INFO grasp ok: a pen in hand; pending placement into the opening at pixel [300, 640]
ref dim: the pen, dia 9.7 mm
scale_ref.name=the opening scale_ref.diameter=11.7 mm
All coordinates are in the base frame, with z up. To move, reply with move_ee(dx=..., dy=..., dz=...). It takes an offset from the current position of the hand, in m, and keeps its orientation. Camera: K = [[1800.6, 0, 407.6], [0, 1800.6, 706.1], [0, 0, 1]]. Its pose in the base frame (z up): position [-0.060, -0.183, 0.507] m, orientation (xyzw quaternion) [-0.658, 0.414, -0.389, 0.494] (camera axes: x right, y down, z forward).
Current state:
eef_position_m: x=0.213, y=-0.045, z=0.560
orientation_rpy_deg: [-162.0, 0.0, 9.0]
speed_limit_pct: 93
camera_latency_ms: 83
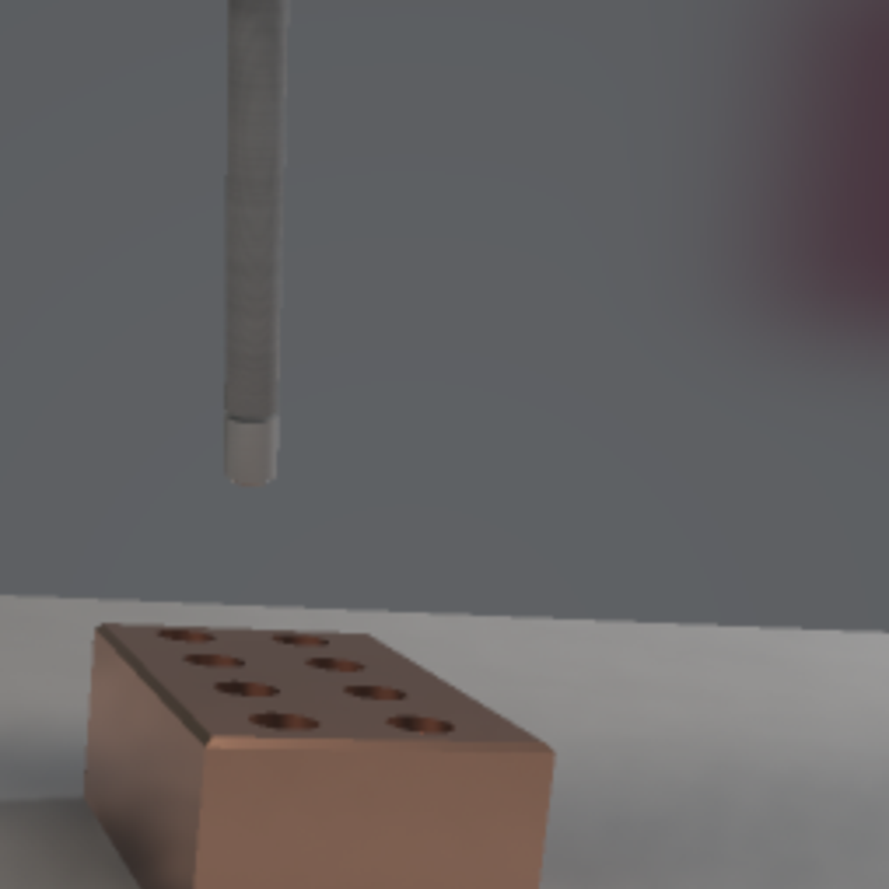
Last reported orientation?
[-162.0, 0.0, 9.0]

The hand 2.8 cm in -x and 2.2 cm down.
move_ee(dx=-0.028, dy=0.000, dz=-0.022)
